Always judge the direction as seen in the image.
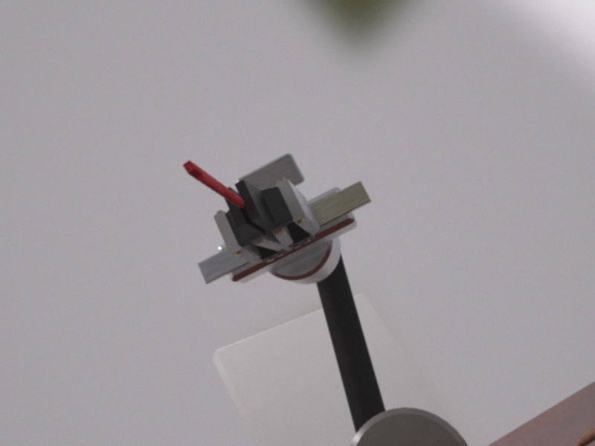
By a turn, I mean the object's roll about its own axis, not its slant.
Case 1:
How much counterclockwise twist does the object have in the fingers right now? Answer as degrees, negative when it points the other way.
9
